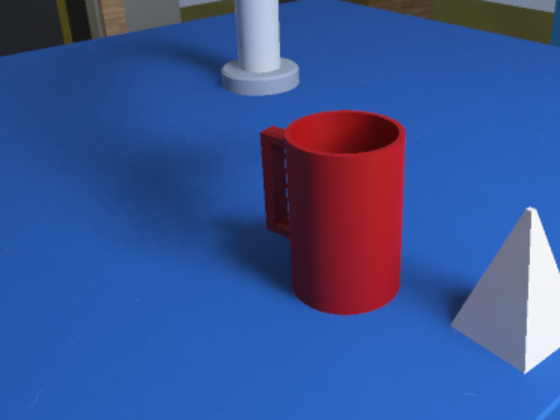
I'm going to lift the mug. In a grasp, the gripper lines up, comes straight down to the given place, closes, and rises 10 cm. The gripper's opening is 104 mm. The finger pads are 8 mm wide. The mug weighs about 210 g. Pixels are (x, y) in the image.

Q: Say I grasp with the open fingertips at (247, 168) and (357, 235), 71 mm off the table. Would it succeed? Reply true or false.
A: false
